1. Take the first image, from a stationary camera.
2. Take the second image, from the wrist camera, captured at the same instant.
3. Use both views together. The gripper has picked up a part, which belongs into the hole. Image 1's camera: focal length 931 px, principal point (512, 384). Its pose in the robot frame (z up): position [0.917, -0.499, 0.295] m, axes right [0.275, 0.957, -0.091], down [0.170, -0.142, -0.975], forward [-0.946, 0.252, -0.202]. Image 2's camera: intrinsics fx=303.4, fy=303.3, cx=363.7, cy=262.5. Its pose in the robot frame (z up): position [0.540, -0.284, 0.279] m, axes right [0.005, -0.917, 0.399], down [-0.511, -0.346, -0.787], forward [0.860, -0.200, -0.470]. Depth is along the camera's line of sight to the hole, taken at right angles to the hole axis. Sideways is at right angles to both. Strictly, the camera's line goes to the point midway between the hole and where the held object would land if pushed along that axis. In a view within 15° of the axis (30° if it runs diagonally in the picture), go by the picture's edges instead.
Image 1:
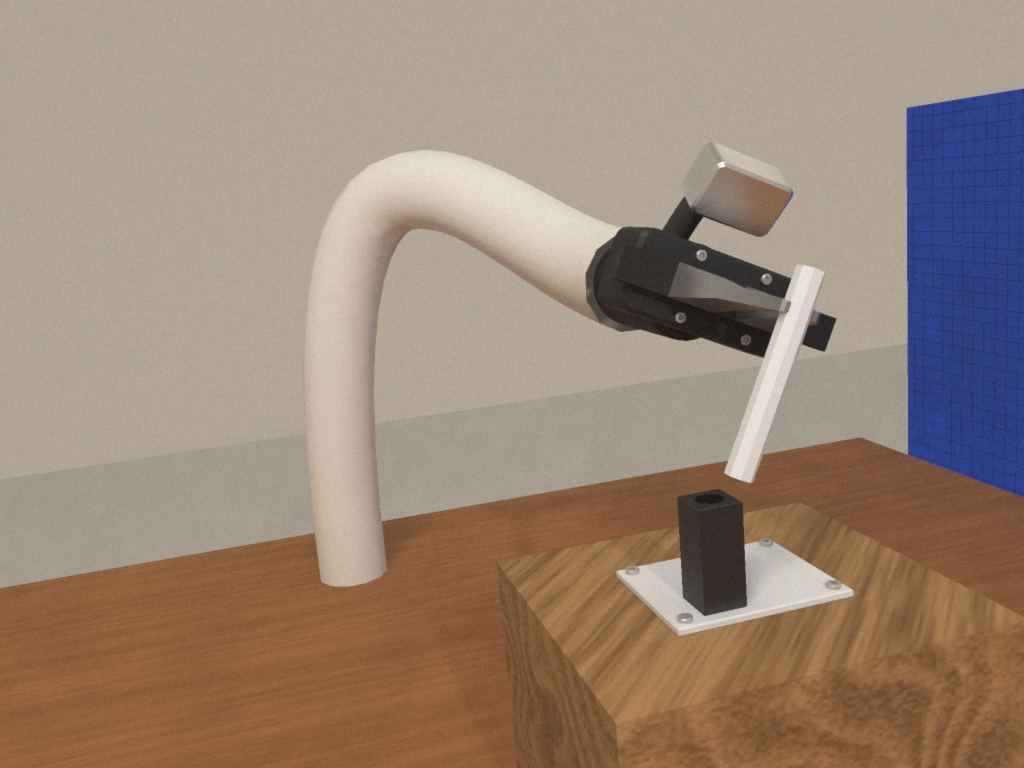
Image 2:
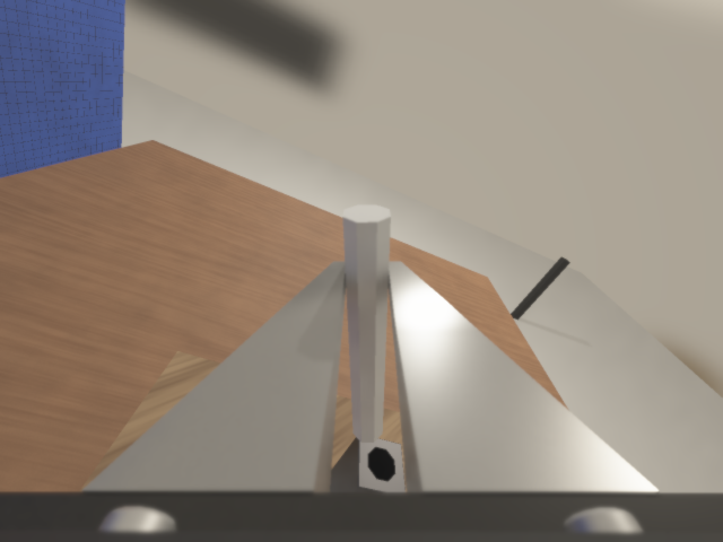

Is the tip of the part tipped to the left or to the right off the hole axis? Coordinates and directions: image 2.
right
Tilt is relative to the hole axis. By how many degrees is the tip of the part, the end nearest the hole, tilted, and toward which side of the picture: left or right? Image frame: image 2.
19° to the right
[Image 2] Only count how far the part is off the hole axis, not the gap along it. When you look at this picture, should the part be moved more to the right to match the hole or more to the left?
right
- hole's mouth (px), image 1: (709, 498)
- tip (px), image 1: (738, 477)
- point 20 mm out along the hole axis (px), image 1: (706, 450)
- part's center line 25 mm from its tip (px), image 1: (759, 416)
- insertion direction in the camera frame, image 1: [0.09, 0.98, 0.20]
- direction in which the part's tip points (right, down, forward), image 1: [-0.31, 0.95, 0.08]
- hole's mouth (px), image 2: (381, 463)
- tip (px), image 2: (367, 427)
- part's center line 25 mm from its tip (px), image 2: (367, 383)
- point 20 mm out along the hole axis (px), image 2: (406, 435)
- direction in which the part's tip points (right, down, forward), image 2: [0.01, 0.86, 0.51]
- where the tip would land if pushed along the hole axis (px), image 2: (358, 439)
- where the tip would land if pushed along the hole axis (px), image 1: (739, 499)
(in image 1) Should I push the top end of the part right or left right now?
Left
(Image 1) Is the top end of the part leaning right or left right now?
Right
